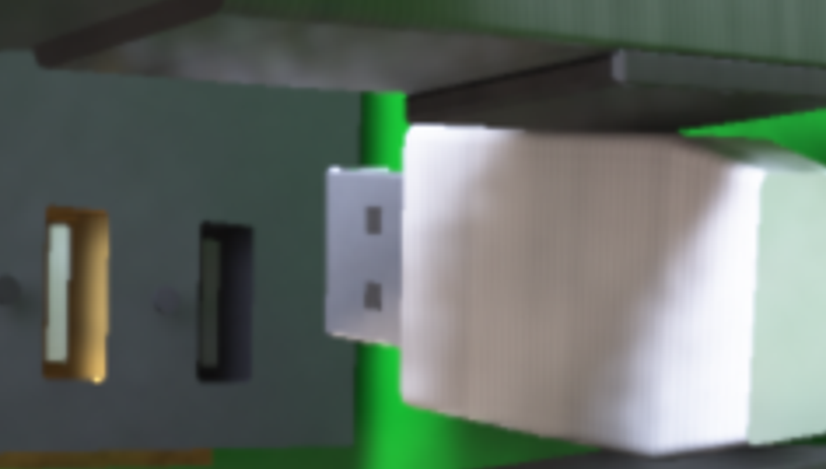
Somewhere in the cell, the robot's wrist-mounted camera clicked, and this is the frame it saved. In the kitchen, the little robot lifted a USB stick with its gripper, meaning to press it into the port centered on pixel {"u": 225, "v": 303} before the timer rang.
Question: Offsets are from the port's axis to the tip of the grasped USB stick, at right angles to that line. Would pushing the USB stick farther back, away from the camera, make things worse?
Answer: Yes
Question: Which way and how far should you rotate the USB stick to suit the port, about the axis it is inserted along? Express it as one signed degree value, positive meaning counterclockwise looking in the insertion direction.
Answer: -6°
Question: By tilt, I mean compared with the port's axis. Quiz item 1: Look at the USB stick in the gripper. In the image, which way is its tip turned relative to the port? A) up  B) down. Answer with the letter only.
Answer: A
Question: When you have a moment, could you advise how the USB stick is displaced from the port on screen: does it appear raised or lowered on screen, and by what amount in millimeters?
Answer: Raised, 3.4 mm
